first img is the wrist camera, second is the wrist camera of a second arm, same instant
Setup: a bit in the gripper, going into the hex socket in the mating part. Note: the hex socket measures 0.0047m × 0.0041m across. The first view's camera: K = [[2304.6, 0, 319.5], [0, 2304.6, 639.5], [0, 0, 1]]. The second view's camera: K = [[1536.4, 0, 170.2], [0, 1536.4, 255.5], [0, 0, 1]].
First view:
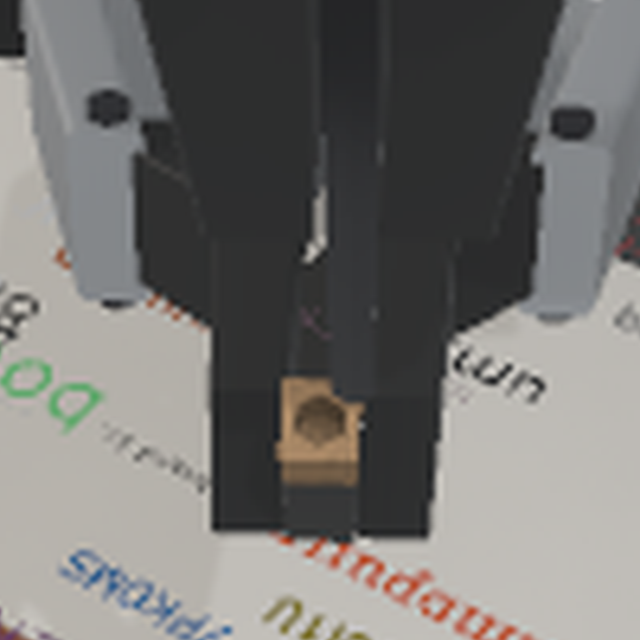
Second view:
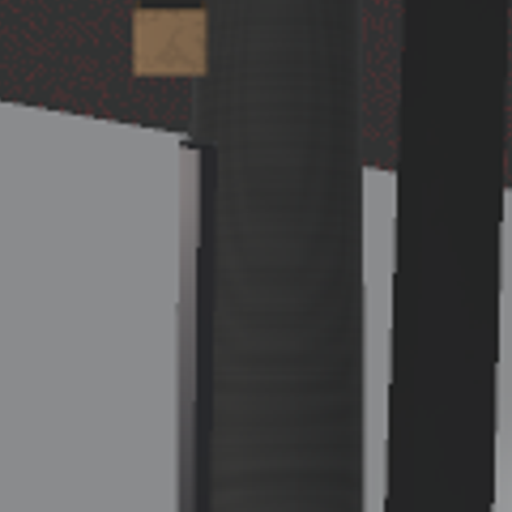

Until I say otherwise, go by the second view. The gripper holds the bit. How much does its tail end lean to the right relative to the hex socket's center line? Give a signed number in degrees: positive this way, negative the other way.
0
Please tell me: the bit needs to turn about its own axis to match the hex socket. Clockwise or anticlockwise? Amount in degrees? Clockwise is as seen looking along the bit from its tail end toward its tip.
Can't tell exactly from this view: somewhere between 7° clockwise and 26° anticlockwise. A closer look or another angle would help.
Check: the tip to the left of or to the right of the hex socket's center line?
right
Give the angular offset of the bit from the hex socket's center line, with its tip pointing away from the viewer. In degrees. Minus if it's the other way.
-1
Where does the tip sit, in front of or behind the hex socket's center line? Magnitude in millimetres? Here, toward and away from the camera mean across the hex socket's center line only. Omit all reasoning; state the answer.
1 mm in front
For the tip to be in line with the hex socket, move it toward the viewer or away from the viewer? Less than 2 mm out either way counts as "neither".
neither
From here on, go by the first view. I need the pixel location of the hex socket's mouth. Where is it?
(320, 420)
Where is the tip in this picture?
(352, 383)
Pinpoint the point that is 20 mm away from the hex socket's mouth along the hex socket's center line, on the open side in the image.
(318, 327)
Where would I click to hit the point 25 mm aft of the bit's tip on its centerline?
(351, 257)
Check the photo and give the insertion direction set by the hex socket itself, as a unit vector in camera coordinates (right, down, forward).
[0.01, 0.25, 0.97]
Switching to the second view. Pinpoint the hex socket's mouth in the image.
(170, 67)
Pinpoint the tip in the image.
(198, 141)
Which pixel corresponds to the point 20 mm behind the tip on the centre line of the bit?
(195, 339)
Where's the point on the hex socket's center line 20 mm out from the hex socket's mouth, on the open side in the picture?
(170, 270)
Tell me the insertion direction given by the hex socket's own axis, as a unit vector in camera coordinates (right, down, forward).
[0.00, -0.95, -0.30]
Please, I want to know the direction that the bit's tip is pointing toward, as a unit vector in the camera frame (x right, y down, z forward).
[0.01, -0.95, -0.31]
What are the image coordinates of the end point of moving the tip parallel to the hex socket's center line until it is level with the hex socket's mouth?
(198, 68)
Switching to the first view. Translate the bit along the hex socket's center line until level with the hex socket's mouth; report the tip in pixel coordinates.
(352, 413)
